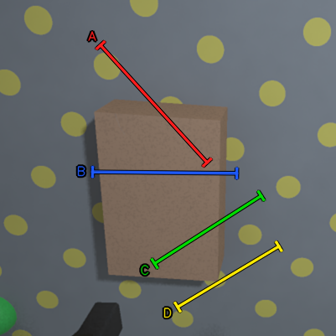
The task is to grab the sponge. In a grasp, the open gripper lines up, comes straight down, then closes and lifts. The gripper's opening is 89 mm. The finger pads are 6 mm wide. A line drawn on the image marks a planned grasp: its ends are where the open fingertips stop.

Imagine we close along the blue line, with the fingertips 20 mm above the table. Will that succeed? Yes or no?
Yes
